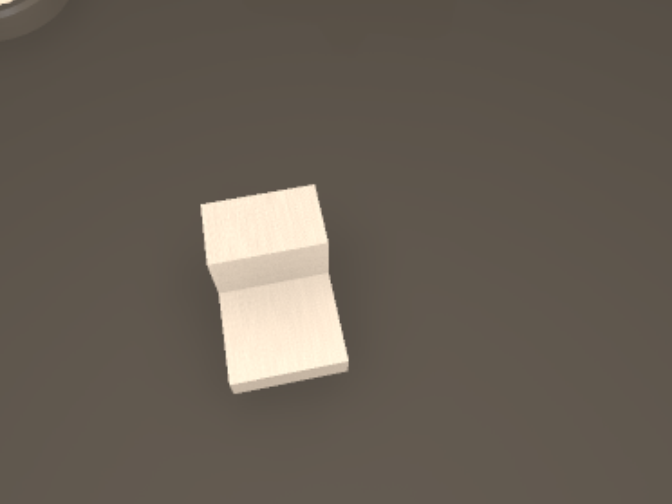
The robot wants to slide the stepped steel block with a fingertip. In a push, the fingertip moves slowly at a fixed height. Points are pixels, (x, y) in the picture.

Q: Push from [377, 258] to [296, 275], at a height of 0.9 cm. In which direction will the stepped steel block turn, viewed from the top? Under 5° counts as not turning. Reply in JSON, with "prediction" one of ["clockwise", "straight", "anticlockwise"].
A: {"prediction": "straight"}
